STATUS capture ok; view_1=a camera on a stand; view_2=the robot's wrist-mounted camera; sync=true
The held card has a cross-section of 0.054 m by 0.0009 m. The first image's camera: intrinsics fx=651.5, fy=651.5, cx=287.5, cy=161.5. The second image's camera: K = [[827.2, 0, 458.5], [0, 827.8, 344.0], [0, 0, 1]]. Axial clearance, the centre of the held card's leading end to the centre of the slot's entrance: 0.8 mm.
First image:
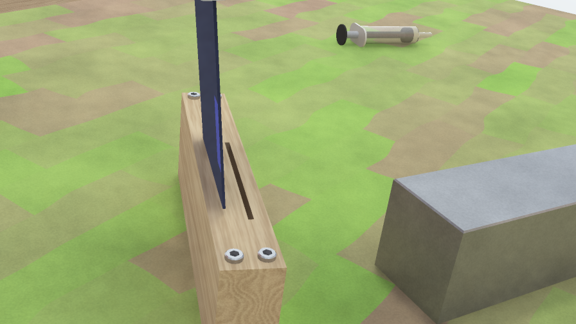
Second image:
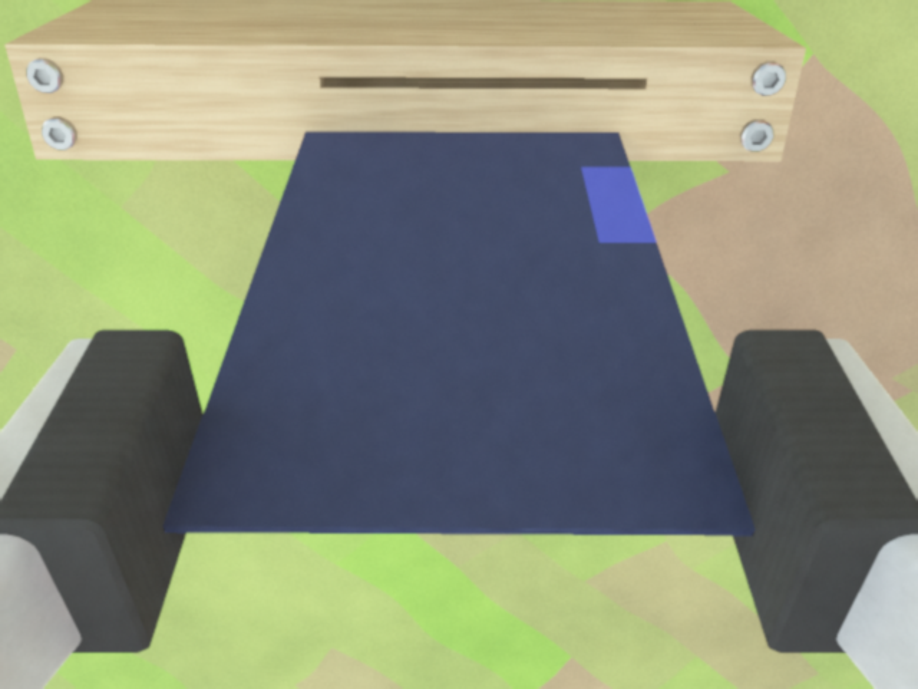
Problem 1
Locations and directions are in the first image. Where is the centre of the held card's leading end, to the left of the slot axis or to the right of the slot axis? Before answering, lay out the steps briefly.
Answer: Leading end at [213, 170], slot at [237, 177]
Gap along the axis ≈ 0.8 mm
Pushed straight in, it lands at [213, 172]
Its miss has a component of 25.2 px to the left
Scale that way ≈ 2.82 px/mm
Offset = 25.2 / 2.82 = 8.9 mm
=> Left
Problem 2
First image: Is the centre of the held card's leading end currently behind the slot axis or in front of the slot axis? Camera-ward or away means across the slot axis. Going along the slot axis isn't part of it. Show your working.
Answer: The first image: leading end at [213, 170], slot at [237, 177]
The second image: leading end at [462, 133], slot at [483, 83]
Let g be the gap along the axis, d the offset away from the first image's camera, and s the offset to the right in the first image
s ≈ -8.9 mm
In the first image it looks 1.6 mm out along the axis: 0.87 g + 0.48 d + 0.01 s = 1.6
In the second image it looks -5.1 mm across the axis (right is positive): -0.93 d + 0.35 s = -5.1
Solving: g = 0.8 mm, d = 2.1 mm
=> Behind
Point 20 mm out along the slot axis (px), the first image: [242, 126]
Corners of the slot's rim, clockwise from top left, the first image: [224, 143], [229, 143], [253, 218], [248, 218]
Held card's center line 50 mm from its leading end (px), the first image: [205, 33]
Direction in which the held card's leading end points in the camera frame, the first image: [-0.01, 0.89, 0.46]
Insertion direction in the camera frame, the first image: [-0.12, 0.88, 0.46]
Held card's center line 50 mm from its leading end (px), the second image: [460, 302]
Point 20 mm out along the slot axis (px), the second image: [489, 119]
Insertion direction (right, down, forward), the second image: [-0.02, -0.53, 0.85]
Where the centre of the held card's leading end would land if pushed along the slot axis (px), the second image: [461, 132]
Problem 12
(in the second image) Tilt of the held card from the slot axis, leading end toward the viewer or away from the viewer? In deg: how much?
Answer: Toward, 6°
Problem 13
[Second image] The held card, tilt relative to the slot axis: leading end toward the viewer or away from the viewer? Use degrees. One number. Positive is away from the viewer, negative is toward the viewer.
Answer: -6
